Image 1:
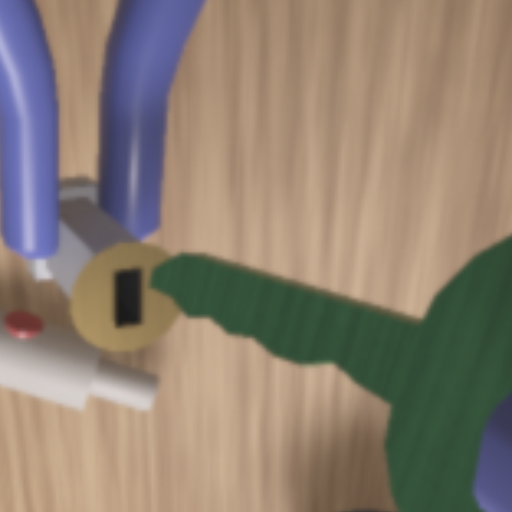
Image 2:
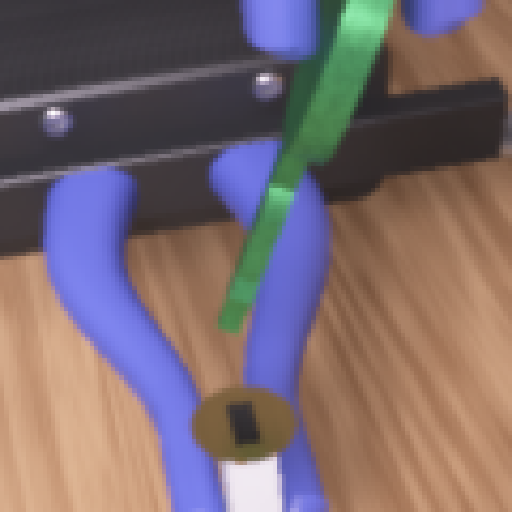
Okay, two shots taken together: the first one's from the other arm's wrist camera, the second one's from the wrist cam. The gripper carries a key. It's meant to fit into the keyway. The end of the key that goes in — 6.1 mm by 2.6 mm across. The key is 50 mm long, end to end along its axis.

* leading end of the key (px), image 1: (161, 277)
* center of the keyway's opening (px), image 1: (127, 298)
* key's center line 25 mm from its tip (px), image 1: (420, 369)
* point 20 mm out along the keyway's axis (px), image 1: (202, 377)
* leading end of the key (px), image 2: (228, 326)
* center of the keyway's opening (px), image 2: (243, 423)
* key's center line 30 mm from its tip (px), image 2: (316, 95)
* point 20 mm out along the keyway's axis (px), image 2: (228, 284)
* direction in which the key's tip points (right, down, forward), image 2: [-0.23, 0.83, 0.51]
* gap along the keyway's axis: 10 mm
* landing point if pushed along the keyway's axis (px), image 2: (235, 390)
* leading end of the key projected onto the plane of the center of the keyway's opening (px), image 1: (128, 248)
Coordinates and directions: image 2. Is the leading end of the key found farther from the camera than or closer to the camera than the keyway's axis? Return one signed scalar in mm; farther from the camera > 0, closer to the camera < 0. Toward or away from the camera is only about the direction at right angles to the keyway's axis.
5
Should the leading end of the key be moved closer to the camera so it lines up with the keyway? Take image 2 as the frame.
yes
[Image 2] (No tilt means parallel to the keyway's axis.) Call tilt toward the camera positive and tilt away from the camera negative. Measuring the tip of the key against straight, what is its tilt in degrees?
+2°
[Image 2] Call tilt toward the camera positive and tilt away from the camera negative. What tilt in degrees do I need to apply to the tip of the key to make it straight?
-2°
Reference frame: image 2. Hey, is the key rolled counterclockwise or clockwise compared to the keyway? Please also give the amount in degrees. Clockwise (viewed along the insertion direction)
clockwise, 16°
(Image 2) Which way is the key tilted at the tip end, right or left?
Left
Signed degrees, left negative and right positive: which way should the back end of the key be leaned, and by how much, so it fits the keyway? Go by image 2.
-22°
